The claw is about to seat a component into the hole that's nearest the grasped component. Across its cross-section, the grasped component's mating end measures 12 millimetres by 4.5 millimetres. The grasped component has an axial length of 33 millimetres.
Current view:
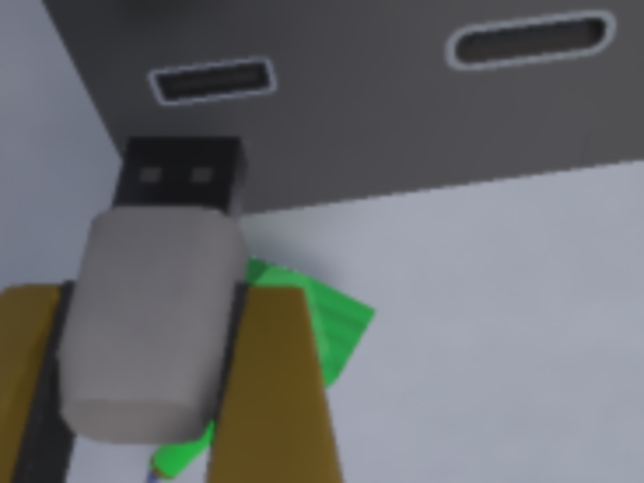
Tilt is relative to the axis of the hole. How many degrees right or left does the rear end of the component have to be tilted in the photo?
11° right.
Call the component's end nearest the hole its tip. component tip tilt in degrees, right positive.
11
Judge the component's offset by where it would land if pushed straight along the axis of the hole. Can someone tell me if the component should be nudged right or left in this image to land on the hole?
It should be nudged right.
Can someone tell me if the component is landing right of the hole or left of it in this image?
It's landing left of it.
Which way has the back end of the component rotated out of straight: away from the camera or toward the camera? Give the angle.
Toward the camera, 7°
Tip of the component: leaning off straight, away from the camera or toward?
Away
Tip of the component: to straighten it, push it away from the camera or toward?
Toward
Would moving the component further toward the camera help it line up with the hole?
No
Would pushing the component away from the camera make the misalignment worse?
No
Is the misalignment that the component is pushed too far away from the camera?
No
